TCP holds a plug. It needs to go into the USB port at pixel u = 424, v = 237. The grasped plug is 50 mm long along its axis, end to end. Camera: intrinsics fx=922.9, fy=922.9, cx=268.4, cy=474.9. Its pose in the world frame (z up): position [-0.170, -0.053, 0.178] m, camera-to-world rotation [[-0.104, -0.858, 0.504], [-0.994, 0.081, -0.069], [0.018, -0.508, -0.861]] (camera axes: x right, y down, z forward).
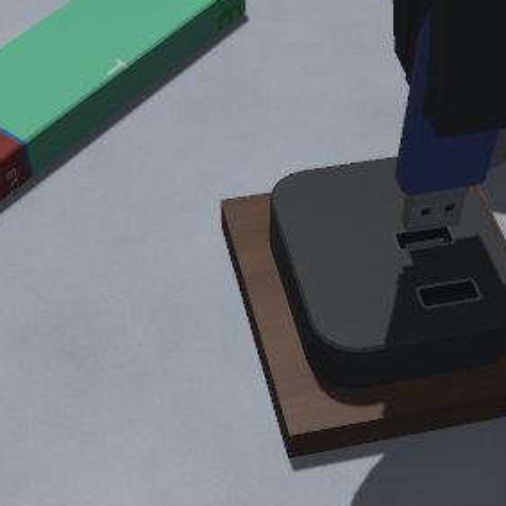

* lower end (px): (429, 222)
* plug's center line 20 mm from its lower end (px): (446, 147)
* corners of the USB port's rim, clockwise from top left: (394, 234), (446, 225), (453, 241), (401, 250)
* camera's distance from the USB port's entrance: 22.2 cm
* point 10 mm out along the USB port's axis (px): (431, 204)
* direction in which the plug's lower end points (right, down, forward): [-0.02, 0.51, 0.86]
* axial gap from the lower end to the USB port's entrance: 10.6 mm
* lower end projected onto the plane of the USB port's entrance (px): (421, 257)
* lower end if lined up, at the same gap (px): (432, 202)
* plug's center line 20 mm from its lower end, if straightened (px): (446, 147)
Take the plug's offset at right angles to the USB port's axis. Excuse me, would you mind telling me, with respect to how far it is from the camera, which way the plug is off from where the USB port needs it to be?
Too near the camera
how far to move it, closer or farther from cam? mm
farther, 6.1 mm
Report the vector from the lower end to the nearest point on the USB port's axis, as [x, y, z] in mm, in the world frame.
[5.9, -1.7, 0.0]
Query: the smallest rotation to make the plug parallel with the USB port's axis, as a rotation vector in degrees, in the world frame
[0, 0, 0]
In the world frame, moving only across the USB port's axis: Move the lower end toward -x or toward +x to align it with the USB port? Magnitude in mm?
+x, 5.9 mm
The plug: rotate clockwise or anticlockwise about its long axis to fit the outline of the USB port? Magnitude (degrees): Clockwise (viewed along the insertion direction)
0.0 degrees
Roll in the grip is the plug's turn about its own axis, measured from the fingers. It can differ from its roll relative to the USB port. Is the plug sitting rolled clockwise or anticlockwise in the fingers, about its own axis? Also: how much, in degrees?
0.0 degrees
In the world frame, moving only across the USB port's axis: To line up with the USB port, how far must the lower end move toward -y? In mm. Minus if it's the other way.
1.7
